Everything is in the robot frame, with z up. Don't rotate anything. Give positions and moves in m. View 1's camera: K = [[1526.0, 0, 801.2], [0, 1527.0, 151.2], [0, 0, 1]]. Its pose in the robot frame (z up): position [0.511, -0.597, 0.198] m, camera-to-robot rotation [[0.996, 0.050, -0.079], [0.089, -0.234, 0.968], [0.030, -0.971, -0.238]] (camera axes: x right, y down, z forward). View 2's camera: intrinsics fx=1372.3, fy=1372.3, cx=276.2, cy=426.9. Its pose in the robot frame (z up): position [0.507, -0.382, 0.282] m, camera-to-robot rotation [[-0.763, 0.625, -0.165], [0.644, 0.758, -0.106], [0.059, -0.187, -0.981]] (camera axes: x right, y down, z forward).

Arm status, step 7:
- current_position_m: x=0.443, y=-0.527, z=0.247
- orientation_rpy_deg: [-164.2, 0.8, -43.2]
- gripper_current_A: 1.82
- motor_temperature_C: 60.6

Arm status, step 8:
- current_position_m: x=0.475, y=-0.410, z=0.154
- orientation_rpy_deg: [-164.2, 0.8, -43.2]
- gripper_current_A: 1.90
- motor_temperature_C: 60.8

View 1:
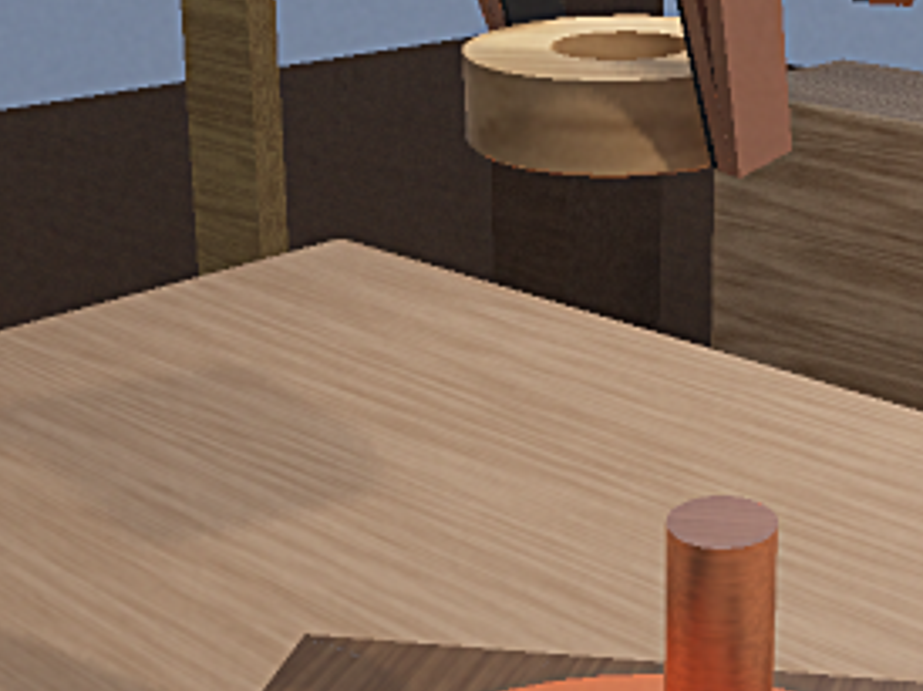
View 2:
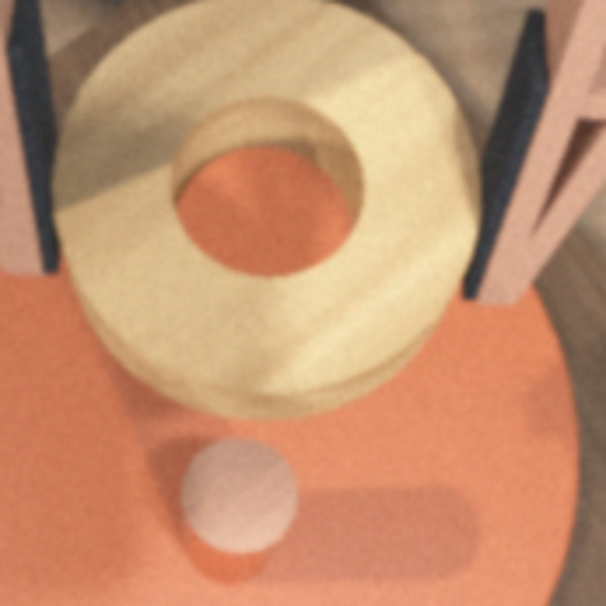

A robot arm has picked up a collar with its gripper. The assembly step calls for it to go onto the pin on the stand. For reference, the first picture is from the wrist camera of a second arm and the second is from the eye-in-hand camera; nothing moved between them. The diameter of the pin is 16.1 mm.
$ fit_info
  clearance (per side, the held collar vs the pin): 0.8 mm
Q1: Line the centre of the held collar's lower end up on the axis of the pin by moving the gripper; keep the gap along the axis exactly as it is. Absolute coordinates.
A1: x=0.487, y=-0.397, z=0.154

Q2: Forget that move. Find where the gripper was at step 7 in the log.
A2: x=0.443, y=-0.527, z=0.247
